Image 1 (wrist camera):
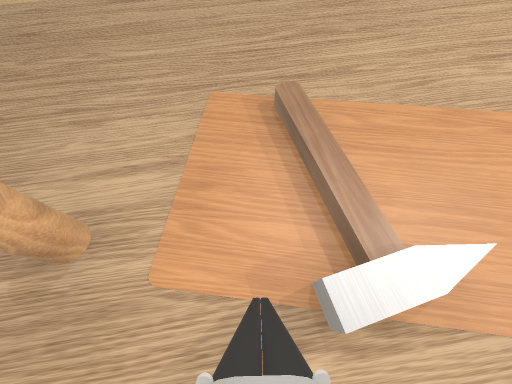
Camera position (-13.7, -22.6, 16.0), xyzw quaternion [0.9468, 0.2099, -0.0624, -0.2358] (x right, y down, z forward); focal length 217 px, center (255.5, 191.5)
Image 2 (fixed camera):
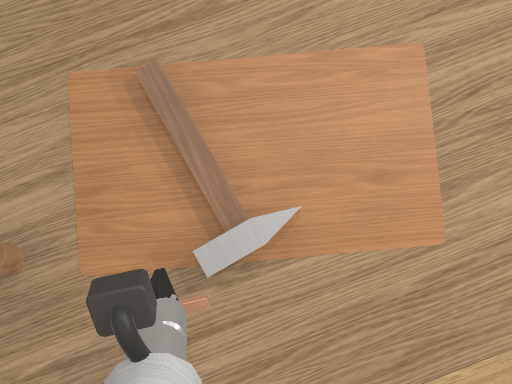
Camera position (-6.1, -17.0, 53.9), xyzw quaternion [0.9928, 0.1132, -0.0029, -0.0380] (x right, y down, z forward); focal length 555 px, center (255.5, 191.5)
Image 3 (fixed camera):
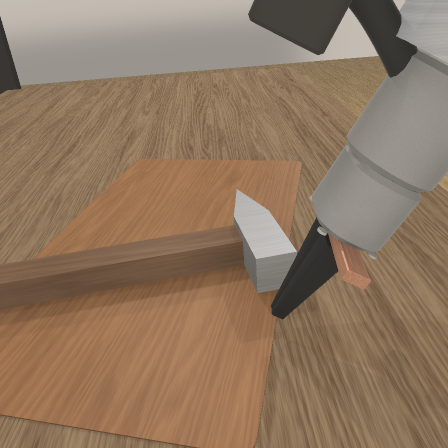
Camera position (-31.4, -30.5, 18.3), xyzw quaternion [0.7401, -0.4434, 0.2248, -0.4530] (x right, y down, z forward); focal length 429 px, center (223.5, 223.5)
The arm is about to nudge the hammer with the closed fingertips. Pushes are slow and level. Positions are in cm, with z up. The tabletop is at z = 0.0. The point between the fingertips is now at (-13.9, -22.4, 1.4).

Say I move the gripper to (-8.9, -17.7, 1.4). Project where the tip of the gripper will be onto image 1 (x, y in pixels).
(361, 267)

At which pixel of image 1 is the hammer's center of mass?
(381, 265)

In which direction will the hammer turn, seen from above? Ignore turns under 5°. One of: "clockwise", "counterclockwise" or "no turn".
no turn

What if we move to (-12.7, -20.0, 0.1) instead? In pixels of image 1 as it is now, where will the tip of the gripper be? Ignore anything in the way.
(290, 276)
